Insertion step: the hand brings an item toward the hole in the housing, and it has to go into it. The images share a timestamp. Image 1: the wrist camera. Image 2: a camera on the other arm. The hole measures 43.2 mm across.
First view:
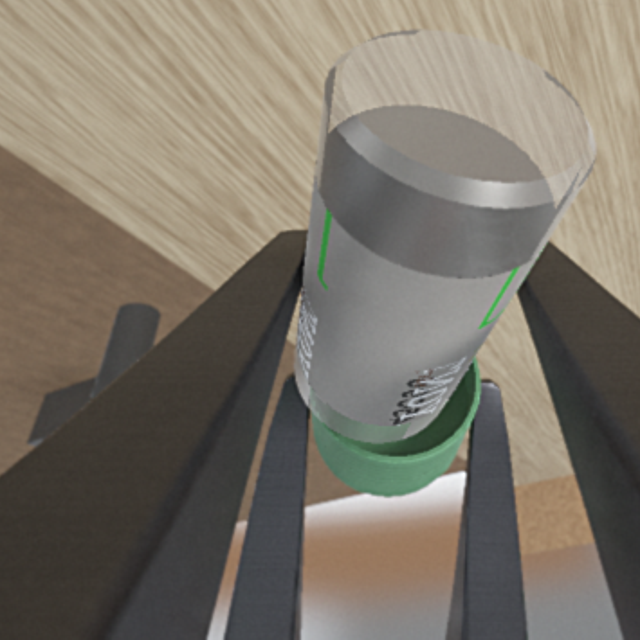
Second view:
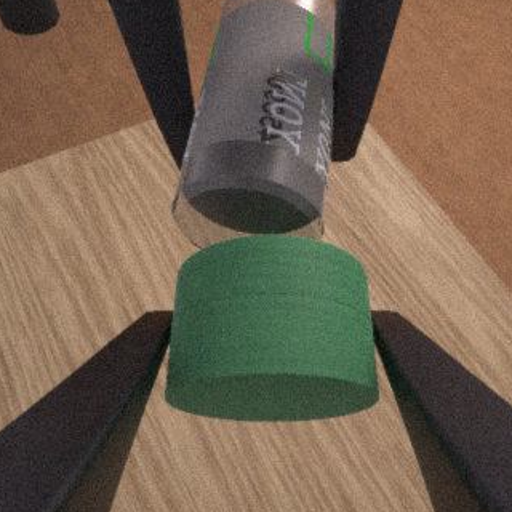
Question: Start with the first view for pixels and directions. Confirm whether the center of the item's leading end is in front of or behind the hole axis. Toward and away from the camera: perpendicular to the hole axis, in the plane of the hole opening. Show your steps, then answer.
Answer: The first view: leading end at [373, 364], hole at [395, 371]
The second view: leading end at [246, 232], hole at [271, 284]
Let g be the gap along the axis, d the offset away from the first view's camera, and s the offset to the right in the first view
s ≈ -5.8 mm
In the first view it looks 0.7 mm out along the axis: 0.45 g + 0.89 d + 0.04 s = 0.7
In the second view it looks 13.1 mm out along the axis: 0.89 g - 0.45 d + 0.05 s = 13.1
Solving: g = 12.4 mm, d = -5.2 mm
Answer: in front
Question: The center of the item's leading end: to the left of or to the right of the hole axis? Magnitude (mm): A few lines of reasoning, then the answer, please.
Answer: Leading end at [373, 364], hole at [395, 371]
Gap along the axis ≈ 12.4 mm
Pushed straight in, it lands at [371, 387]
Its miss has a component of 22.0 px to the left
Scale that way ≈ 3.8 px/mm
Offset = 22.0 / 3.8 = 5.8 mm
Answer: 5.8 mm left
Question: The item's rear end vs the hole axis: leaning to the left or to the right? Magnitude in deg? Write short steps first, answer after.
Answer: Leading end at [373, 364]
50 mm back along its center line: [420, 231]
If it were straight, that would be at [387, 227]
The difference has a component of 32.4 px to the right
At about 5.77 px/mm, that's 32.4 / 5.77 = 5.6 mm
Its rear end leans asin(5.6 / 50) = 6° that way, so its leading end points to the left
Answer: 6 deg right
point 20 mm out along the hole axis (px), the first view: [402, 332]
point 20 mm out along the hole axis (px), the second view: [271, 217]
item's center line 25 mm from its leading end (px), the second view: [259, 155]
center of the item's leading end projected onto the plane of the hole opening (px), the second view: [245, 276]
